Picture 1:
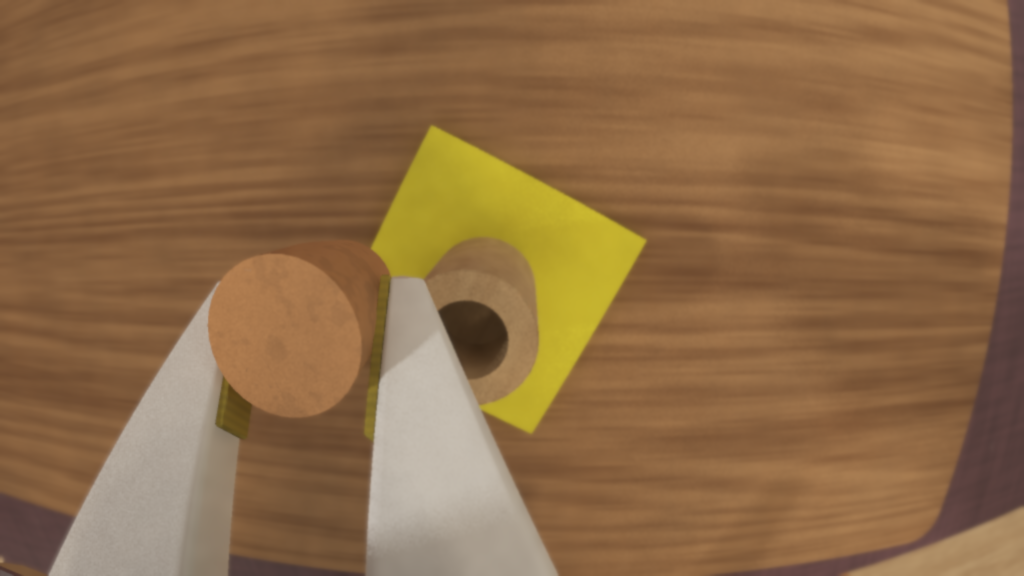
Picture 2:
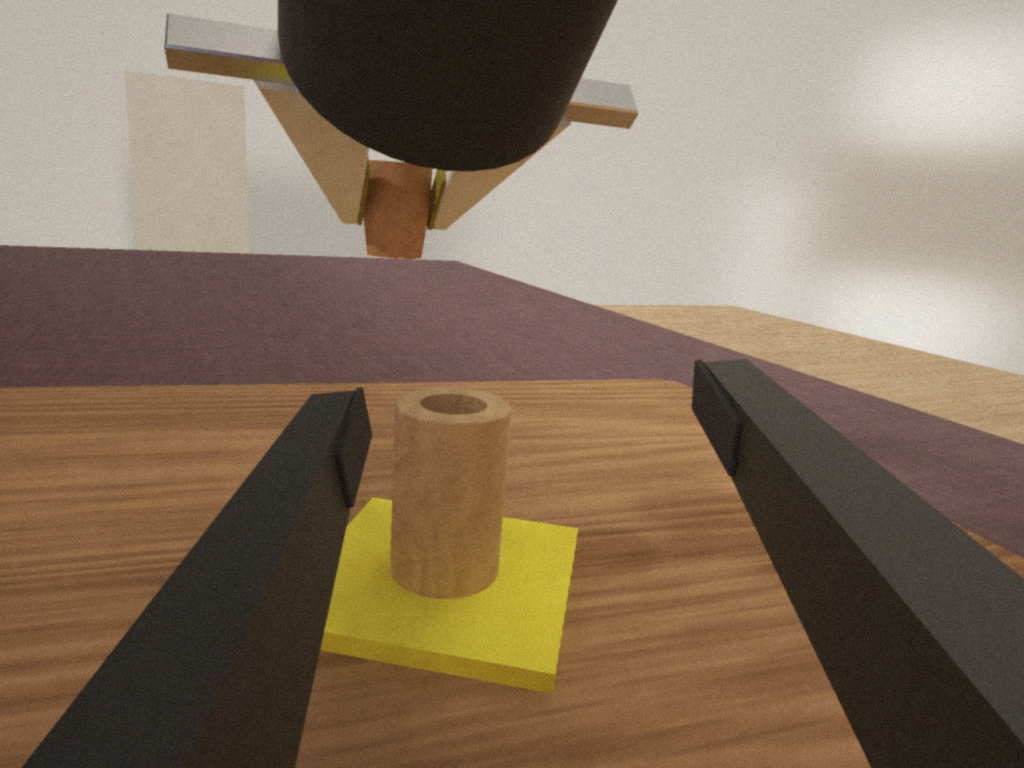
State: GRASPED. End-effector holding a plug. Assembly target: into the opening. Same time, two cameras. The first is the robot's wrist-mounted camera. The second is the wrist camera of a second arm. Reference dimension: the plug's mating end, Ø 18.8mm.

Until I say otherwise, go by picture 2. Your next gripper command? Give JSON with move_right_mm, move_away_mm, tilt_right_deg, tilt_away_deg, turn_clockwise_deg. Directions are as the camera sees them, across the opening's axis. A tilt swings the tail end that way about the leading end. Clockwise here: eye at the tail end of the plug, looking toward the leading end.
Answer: {"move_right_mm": 18.7, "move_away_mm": -18.0, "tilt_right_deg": 0, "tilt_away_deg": 0, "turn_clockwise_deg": 0}
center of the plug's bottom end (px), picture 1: [345, 289]
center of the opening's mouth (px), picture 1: [466, 340]
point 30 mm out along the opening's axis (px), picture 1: [450, 393]
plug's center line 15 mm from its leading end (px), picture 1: [312, 314]
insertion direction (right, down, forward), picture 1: [0.03, -0.23, 0.97]
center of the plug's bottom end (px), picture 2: [394, 255]
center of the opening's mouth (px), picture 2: [453, 403]
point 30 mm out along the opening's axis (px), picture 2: [459, 299]
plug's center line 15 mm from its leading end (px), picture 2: [396, 202]
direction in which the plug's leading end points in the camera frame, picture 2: [-0.08, 0.96, 0.25]
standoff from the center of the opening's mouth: 39.0 mm
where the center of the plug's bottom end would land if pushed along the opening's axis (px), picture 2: [390, 383]
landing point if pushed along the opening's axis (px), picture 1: [398, 249]
